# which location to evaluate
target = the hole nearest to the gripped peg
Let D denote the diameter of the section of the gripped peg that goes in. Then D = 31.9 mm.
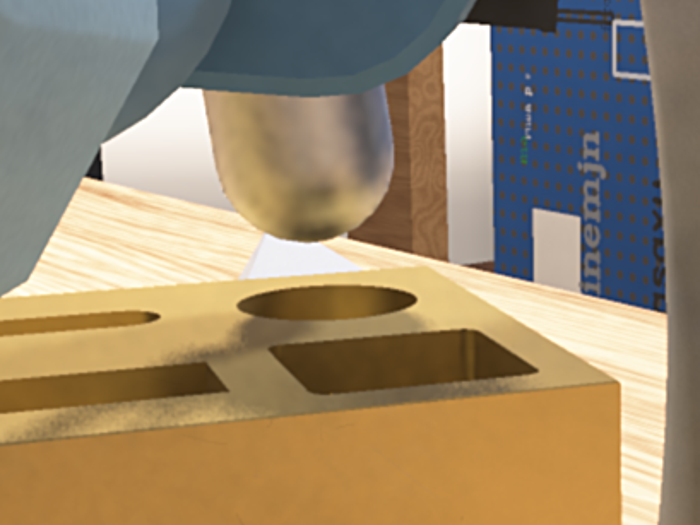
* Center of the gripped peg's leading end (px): [319, 239]
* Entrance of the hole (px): [327, 301]
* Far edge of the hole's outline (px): [327, 285]
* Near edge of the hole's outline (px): [328, 320]
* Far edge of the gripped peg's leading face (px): [319, 237]
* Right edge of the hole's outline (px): [417, 298]
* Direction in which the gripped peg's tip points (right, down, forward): [0.14, 0.97, 0.20]
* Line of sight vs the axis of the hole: 79°
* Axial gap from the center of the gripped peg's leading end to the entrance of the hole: 12.8 mm
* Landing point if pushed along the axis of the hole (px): [322, 308]

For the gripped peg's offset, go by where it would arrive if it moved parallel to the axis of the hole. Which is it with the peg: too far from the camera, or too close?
Too close to the camera, 6.0 mm.

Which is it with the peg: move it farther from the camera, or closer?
Move it farther from the camera, 6.0 mm.

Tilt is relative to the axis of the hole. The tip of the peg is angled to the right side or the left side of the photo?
It is angled to the right side.

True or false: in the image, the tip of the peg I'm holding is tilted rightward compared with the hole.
True
